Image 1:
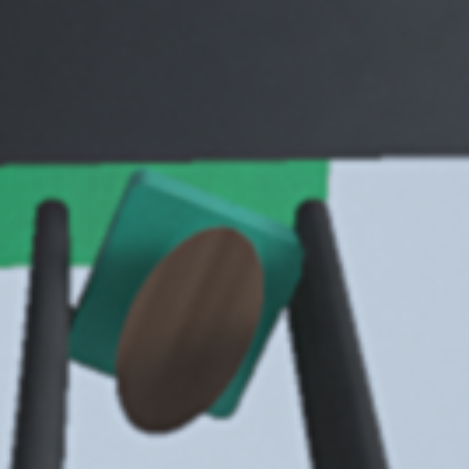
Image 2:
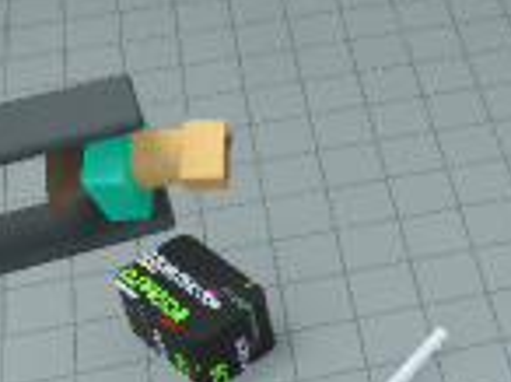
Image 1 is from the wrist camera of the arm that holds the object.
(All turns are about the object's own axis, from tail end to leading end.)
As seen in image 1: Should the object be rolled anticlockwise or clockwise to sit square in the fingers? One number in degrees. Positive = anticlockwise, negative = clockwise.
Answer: 23
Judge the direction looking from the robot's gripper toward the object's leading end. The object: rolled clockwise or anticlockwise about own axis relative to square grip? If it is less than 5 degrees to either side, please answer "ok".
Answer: clockwise
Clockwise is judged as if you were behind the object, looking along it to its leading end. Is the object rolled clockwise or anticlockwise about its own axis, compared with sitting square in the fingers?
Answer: clockwise
